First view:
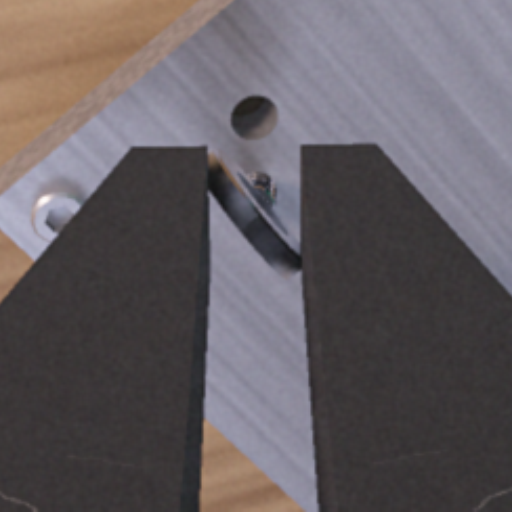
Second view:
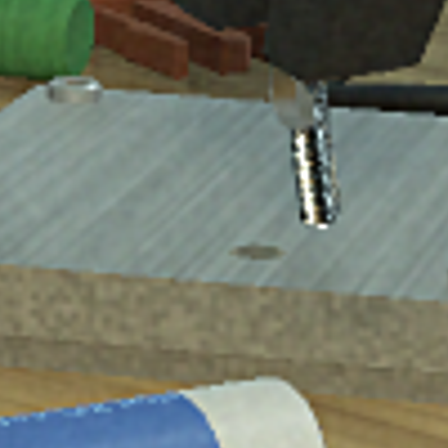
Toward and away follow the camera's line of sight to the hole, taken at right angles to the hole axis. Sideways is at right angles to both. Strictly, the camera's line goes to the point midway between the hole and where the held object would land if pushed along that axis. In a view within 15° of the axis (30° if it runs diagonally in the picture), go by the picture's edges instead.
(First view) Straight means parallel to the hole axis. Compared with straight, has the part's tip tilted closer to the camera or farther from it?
Farther from the camera.

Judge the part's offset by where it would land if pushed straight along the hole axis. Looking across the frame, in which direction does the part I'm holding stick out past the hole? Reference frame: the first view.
To the left.

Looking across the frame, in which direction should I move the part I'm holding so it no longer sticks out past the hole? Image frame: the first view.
To the right.

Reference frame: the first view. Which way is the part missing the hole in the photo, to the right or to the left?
It's missing it to the left.

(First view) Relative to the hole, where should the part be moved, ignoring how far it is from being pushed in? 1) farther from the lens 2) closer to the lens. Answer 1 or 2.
2

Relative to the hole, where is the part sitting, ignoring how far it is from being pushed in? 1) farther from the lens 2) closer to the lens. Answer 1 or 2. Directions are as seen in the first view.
1

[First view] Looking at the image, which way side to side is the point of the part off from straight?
Right

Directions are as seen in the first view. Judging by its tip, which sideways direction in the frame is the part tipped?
Right

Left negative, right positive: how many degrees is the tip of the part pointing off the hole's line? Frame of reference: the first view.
3°
